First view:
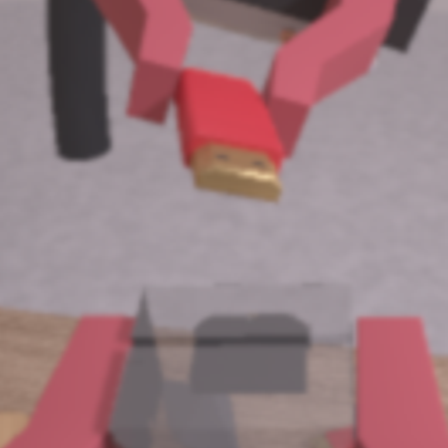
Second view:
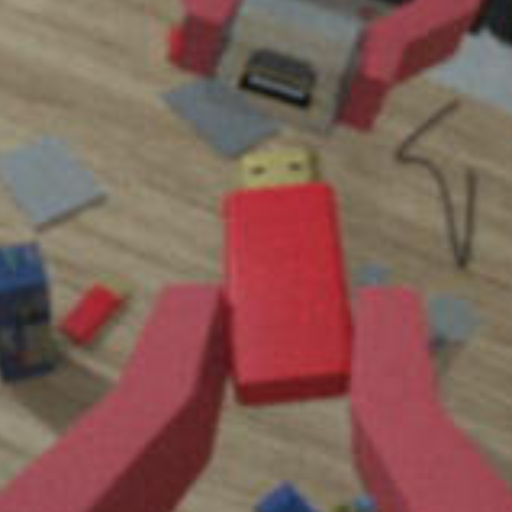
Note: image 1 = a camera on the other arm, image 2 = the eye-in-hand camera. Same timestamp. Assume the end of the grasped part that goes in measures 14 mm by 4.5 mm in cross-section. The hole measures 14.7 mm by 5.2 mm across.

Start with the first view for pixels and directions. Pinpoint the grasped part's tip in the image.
(240, 184)
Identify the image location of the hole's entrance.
(251, 332)
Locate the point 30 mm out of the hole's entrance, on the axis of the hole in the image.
(264, 207)
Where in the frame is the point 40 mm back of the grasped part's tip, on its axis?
(215, 92)
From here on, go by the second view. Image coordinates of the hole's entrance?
(276, 88)
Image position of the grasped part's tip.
(276, 161)
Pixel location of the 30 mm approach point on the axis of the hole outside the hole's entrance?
(247, 183)
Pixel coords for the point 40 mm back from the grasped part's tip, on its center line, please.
(293, 374)
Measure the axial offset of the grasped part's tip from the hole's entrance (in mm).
28.8 mm
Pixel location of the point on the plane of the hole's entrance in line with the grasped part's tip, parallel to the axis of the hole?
(300, 72)
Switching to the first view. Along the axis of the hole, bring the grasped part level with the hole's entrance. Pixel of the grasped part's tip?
(222, 302)
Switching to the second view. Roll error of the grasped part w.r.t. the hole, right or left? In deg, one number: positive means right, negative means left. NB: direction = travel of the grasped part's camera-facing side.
-20.5
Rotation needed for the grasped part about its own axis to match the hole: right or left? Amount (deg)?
right, 20.5°
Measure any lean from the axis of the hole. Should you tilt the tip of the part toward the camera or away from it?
away
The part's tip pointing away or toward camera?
toward
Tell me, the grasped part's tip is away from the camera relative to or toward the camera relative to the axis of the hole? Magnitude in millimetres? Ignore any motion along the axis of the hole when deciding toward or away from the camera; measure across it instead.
toward, 5.1 mm
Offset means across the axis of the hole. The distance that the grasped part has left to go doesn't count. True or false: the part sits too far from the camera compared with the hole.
False
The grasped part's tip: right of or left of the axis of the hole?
right
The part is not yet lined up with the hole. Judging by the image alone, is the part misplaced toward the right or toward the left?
Toward the right
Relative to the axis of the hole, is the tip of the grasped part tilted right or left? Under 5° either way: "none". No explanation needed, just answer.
left
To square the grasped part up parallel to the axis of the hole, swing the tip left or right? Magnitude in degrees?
right, 12.5°
